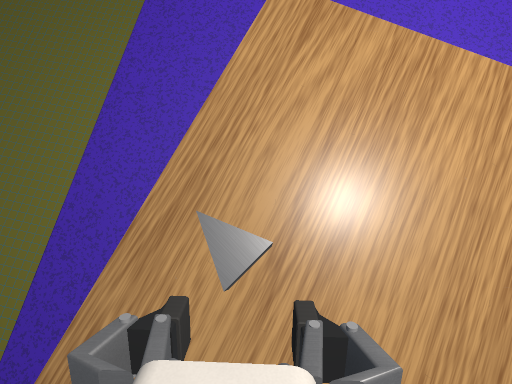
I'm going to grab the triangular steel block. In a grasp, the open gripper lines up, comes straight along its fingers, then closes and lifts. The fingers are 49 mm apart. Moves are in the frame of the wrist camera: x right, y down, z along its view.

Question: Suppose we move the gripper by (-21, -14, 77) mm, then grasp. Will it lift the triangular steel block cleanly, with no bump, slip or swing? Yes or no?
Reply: No

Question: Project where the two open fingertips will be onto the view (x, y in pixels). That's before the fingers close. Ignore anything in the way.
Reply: (183, 256) and (250, 258)

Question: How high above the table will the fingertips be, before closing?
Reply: 27 mm
